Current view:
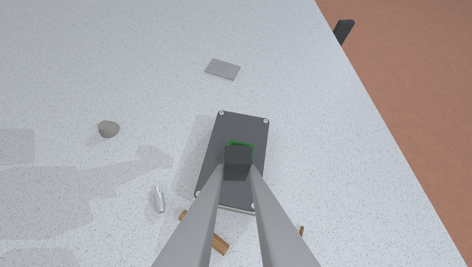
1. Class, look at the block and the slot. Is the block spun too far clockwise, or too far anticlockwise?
anticlockwise
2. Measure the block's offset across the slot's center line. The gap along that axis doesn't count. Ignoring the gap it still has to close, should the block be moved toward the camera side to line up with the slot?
No
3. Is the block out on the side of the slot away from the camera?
No
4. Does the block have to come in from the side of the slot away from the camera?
No
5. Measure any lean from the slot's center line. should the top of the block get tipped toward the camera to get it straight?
yes
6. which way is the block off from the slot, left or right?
left
